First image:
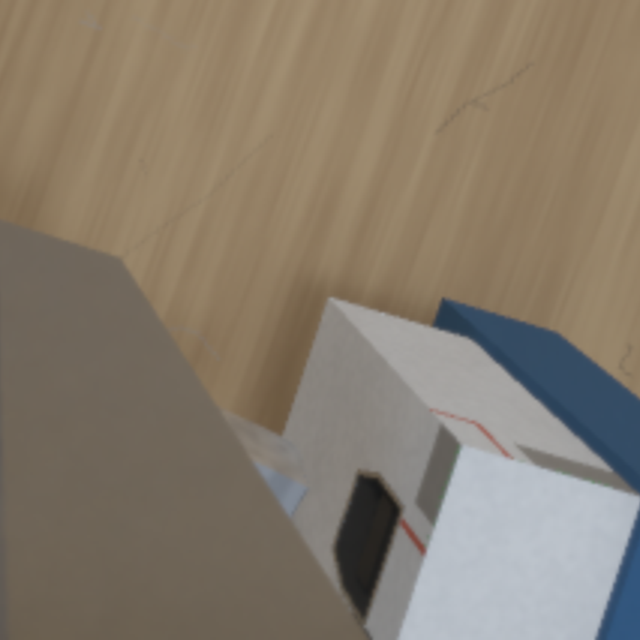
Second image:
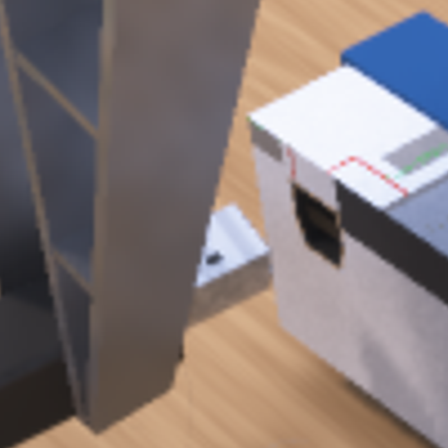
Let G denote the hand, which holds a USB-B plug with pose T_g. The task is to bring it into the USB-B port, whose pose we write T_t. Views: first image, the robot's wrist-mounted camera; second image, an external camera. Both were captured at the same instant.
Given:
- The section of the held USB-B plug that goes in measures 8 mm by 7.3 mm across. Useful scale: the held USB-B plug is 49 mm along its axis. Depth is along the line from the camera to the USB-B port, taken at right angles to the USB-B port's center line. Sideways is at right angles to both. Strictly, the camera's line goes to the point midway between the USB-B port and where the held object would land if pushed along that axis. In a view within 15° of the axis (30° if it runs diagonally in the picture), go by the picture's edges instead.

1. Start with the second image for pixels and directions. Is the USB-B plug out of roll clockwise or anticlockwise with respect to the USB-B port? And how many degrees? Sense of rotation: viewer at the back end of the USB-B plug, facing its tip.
12° clockwise
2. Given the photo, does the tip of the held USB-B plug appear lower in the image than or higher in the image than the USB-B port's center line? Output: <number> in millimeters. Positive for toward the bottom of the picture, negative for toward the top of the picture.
-1
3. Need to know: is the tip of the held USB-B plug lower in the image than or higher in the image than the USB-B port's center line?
higher
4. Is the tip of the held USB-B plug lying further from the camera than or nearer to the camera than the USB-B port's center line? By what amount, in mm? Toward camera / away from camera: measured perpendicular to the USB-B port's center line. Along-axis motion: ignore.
1 mm further
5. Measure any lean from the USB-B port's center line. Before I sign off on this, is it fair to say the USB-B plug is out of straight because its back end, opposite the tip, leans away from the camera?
Yes
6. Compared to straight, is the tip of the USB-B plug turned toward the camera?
Yes
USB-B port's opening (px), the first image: [364, 537]
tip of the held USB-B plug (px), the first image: [277, 499]
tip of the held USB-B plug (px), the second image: [256, 248]
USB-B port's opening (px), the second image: [319, 226]
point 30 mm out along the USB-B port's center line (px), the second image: [88, 351]
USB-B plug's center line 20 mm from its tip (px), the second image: [91, 330]
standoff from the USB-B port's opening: 7 mm
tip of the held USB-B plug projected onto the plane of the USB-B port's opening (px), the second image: [312, 218]
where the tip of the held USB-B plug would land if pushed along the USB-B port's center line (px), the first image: [371, 526]
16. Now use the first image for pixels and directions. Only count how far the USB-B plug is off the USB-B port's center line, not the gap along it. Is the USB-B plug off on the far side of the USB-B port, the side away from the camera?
No
